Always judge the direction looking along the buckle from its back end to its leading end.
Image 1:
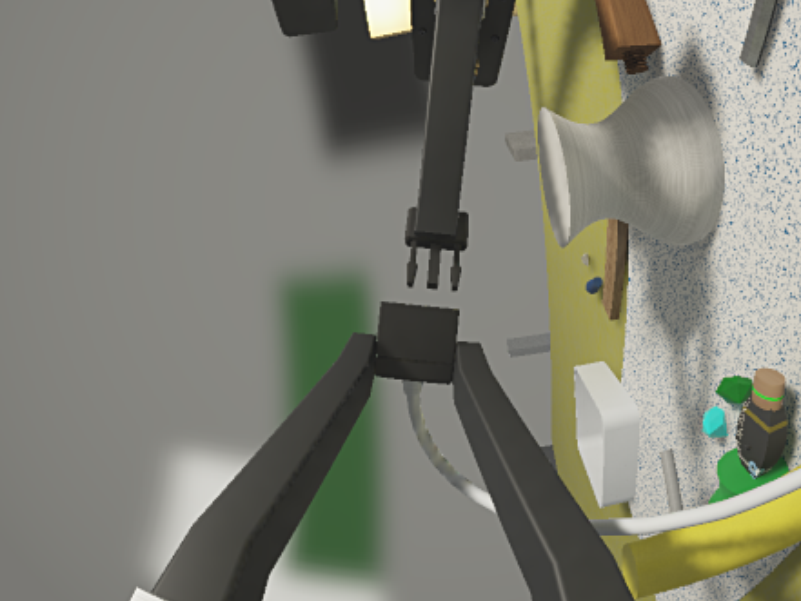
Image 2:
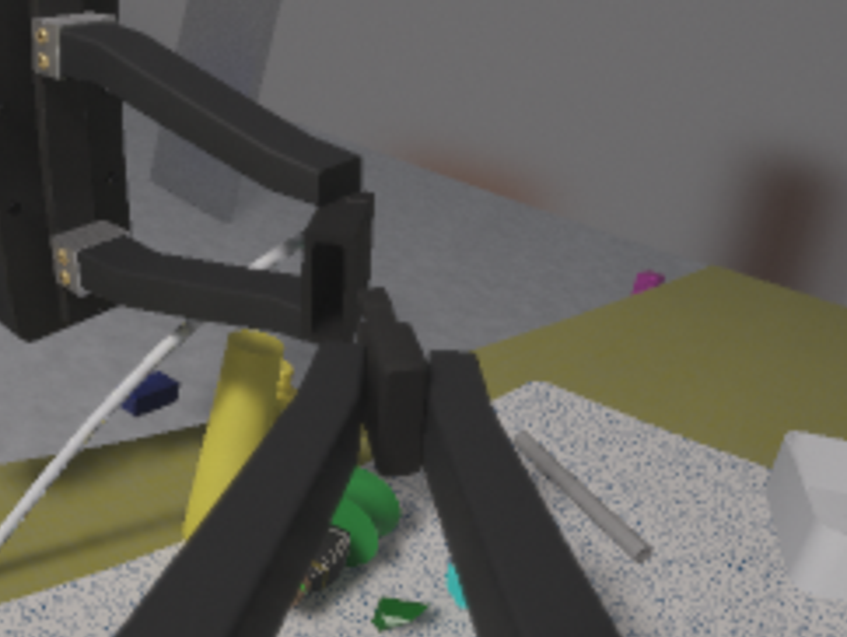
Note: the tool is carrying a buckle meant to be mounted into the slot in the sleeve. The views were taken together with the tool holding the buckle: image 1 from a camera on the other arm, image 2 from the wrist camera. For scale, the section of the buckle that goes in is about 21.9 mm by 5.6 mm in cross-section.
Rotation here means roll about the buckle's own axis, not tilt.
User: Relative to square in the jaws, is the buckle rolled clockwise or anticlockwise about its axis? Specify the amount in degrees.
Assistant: Anticlockwise, 0.9 degrees
